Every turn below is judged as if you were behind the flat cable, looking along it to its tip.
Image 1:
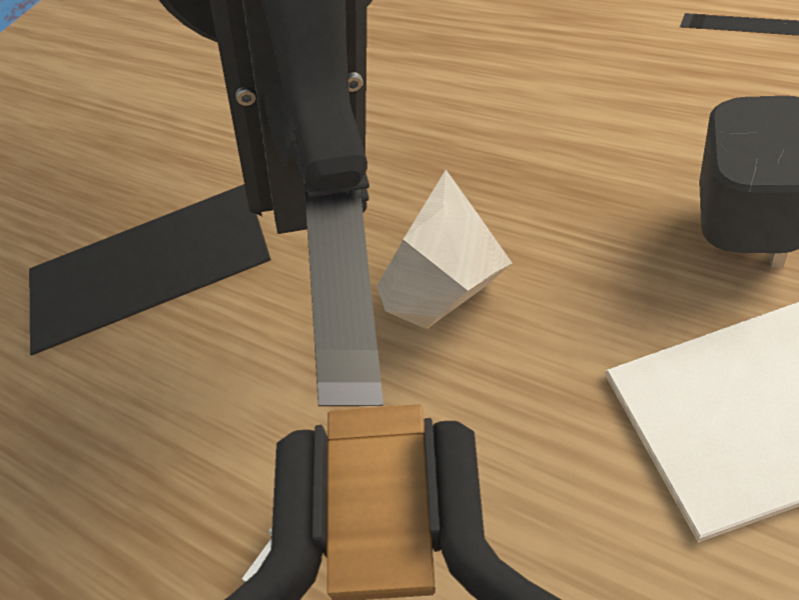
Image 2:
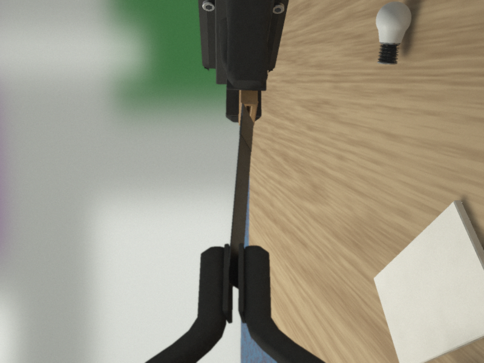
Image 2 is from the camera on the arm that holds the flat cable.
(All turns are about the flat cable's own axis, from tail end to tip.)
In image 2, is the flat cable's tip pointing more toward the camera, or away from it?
away

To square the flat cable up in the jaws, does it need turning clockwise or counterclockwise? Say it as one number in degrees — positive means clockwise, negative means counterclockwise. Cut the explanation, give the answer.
12

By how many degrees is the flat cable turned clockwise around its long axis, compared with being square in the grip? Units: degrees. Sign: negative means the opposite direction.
-12
